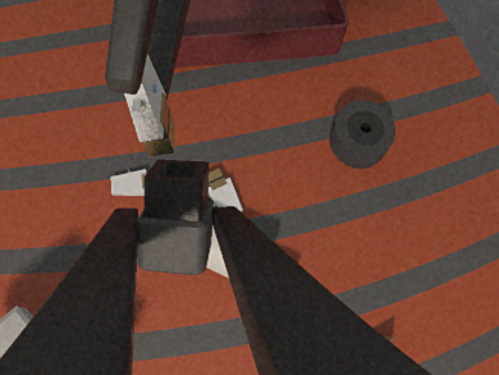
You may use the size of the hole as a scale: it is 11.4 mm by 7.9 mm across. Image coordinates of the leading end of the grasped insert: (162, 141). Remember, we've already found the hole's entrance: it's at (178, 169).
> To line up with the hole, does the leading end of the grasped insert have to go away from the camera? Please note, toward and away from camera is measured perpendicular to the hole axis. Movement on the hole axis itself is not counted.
no

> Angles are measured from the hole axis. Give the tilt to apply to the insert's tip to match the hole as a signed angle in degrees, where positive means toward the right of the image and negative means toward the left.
-15°

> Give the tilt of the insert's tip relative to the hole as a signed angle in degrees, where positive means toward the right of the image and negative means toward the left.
+15°

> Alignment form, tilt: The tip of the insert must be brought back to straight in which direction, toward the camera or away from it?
The tip must be brought back 31° toward the camera.

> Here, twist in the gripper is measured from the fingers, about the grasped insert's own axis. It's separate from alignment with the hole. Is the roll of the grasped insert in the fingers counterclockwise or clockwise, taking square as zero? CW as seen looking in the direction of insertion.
clockwise

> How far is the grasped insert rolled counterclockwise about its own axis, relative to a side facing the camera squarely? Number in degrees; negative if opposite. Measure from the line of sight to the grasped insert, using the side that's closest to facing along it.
-17
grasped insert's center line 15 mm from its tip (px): (146, 97)
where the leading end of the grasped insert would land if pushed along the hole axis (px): (162, 162)
